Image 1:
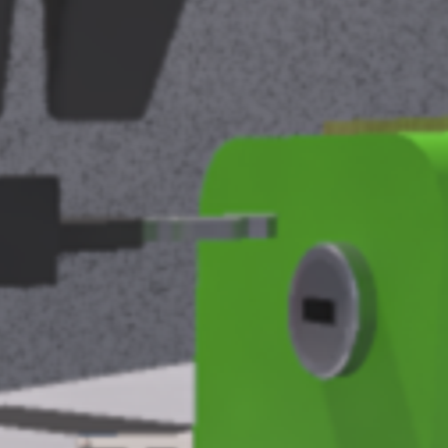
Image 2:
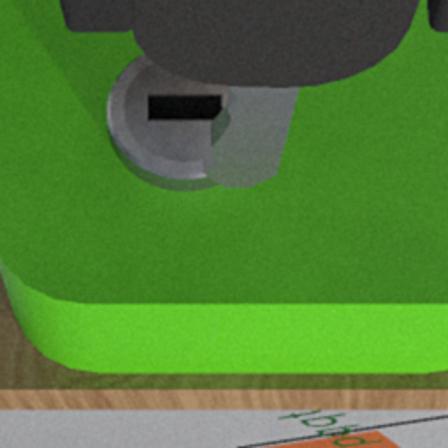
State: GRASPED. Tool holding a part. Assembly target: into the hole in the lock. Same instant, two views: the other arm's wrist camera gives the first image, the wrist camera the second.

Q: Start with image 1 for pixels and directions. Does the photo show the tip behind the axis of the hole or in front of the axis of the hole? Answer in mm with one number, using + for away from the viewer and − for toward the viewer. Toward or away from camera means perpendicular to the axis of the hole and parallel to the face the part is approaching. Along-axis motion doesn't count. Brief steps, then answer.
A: Image 1: tip at (273, 226), hole at (319, 311)
Image 2: tip at (236, 176), hole at (184, 107)
Let g be the gap along the axis, d the offset away from image 1's camera, and s the offset downward in image 1
s ≈ -11.4 mm
In image 1 it looks 5.8 mm out along the axis: 0.86 g + 0.5 d + 0.01 s = 5.8
In image 2 it looks 5.7 mm across the axis (right is positive): 1.0 d - 0.09 s = 5.7
Solving: g = 4.2 mm, d = 4.7 mm
So: 4.7

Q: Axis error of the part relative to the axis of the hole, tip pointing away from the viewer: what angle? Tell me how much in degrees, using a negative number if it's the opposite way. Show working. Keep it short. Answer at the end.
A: If it were straight, the part would be seen about 61° from end-on
It's seen about 64° from end-on
Its tail end leans 64 - 61 = 3° away from the viewer, so its tip points toward the viewer
So: -3
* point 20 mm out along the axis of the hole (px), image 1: (183, 317)
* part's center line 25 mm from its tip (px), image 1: (98, 232)
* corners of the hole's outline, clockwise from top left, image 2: (147, 94), (222, 94), (222, 120), (147, 120)
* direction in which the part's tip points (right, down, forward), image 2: [-0.05, 0.35, 0.94]
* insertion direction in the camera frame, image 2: [0.00, 0.34, 0.94]
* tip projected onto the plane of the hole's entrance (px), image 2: (234, 194)
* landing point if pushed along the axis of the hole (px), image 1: (301, 225)
